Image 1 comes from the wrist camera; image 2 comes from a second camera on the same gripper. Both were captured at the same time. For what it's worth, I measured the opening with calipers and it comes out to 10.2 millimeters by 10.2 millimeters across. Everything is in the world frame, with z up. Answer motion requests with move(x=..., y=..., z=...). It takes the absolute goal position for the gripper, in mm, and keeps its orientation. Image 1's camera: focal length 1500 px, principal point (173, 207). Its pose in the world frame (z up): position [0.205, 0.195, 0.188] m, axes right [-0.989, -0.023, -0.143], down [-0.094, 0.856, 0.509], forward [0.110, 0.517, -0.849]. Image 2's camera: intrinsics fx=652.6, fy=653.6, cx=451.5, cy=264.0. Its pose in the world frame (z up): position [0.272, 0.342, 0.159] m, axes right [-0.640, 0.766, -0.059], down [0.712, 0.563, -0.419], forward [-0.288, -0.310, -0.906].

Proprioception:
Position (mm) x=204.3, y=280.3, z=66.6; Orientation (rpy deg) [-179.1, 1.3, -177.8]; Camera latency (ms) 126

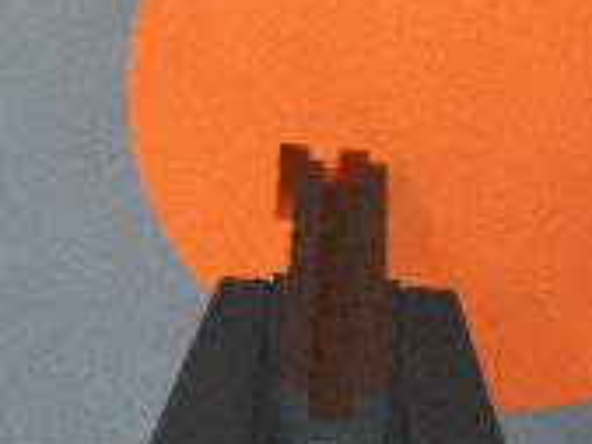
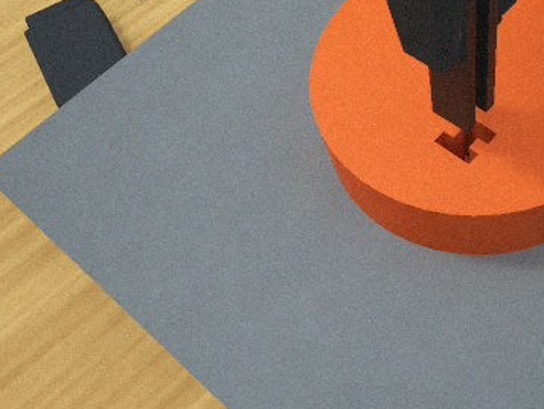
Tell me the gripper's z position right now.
66.6

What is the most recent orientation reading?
[-179.1, 1.3, -177.8]

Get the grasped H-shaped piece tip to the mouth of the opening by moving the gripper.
move(x=206.7, y=282.5, z=60.2)

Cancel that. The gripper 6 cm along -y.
move(x=204.3, y=220.3, z=66.6)
